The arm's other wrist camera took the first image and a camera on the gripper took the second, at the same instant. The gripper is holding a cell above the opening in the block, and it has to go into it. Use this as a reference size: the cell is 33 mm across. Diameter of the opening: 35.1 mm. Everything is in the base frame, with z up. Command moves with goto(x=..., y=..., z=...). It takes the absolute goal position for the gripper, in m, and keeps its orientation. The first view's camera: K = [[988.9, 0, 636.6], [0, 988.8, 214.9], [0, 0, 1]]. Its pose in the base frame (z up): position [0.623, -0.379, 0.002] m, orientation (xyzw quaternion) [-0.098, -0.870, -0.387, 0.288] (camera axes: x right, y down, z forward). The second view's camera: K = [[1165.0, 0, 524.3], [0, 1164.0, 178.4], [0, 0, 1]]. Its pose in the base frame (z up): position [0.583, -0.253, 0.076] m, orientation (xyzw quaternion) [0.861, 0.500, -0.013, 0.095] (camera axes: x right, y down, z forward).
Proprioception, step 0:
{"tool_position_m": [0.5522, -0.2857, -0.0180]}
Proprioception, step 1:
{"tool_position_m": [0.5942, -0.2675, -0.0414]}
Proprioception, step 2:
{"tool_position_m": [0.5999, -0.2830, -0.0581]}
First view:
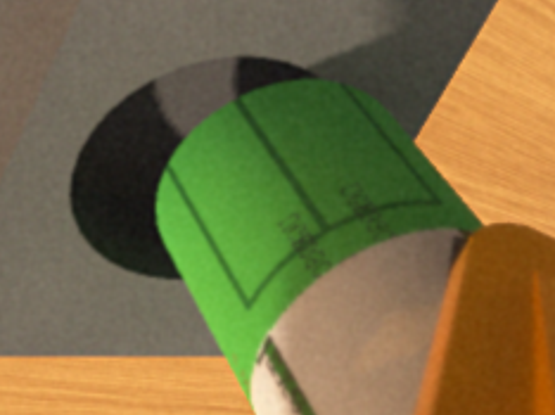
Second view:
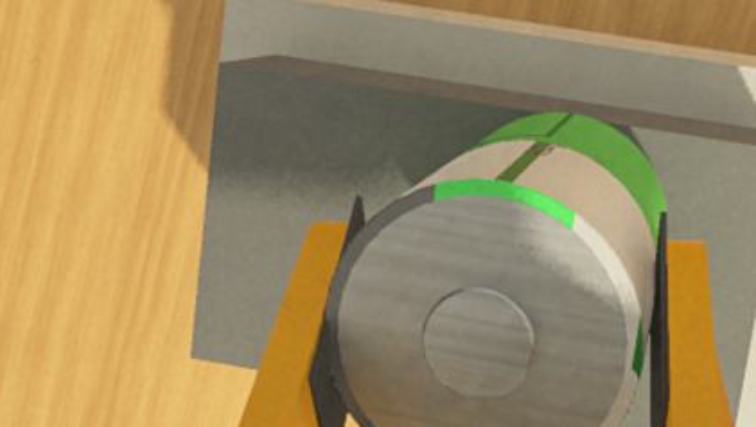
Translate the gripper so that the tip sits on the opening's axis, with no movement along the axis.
goto(x=0.6068, y=-0.2881, z=-0.0581)
